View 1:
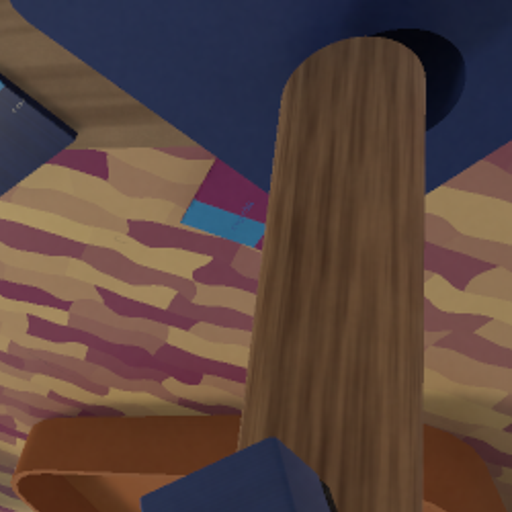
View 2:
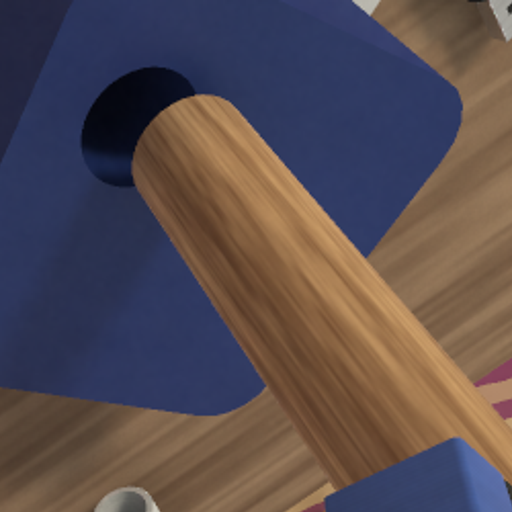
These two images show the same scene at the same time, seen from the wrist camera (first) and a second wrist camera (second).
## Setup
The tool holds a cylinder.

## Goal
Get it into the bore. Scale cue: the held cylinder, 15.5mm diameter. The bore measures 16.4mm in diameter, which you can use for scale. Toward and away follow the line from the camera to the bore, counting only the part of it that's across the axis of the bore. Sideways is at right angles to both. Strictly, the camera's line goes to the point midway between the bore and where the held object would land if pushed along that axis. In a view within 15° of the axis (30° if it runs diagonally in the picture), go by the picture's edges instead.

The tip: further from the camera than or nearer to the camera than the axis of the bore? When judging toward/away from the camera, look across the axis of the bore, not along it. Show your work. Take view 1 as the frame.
View 1: tip at [350, 96], bore at [387, 91]
View 2: tip at [188, 153], bore at [140, 130]
Let g be the gap along the axis, d the offset away from view 1's camera, and s the offset to the right in view 1
s ≈ -3.9 mm
In view 1 it looks 0.0 mm out along the axis: 0.58 g + 0.82 d + 0.02 s = 0.0
In view 2 it looks 6.1 mm out along the axis: 0.6 g - 0.78 d - 0.18 s = 6.1
Solving: g = 4.8 mm, d = -3.3 mm
So: nearer
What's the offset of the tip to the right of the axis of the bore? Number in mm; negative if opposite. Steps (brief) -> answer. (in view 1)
Tip at [350, 96], bore at [387, 91]
Gap along the axis ≈ 4.7 mm
Pushed straight in, it lands at [352, 72]
Its miss has a component of 36.6 px to the left
Scale that way ≈ 9.28 px/mm
Offset = 36.6 / 9.28 = 3.9 mm
So: -3.9
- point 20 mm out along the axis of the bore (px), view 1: [382, 200]
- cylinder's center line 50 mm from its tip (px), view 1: [328, 423]
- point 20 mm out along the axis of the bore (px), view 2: [202, 216]
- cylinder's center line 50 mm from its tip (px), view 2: [391, 423]
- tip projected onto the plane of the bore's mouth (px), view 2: [174, 135]
